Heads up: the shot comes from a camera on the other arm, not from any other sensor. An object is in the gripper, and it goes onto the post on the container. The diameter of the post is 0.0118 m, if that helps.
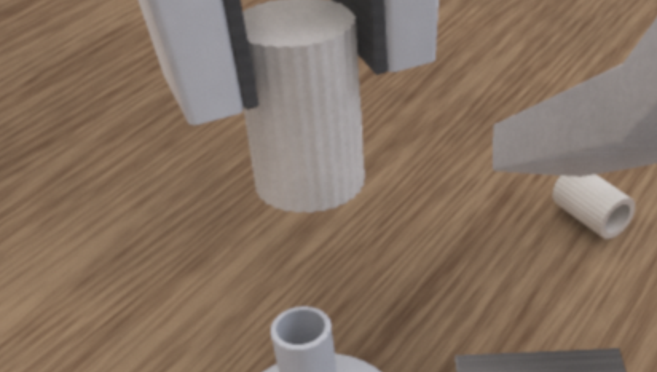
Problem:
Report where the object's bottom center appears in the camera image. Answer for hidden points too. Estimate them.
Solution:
[310, 181]
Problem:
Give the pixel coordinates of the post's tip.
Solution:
[300, 326]
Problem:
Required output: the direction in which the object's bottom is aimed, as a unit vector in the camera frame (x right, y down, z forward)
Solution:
[0.03, 0.76, 0.65]
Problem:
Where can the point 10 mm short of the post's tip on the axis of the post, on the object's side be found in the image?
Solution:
[294, 289]
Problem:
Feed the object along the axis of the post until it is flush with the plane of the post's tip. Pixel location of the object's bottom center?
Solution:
[328, 319]
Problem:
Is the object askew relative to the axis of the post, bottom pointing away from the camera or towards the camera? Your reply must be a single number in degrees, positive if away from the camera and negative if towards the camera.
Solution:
-3
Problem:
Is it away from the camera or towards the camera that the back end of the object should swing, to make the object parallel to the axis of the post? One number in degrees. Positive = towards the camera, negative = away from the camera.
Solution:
3
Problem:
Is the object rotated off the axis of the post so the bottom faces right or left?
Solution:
left
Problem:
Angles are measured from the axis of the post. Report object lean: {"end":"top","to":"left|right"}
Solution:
{"end":"top","to":"right"}
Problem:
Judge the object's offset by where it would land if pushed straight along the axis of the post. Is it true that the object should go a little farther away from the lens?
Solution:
No
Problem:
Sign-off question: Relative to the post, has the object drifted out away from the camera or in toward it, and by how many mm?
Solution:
Out away from the camera, 0.7 mm
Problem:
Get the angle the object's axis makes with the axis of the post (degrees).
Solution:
4 deg
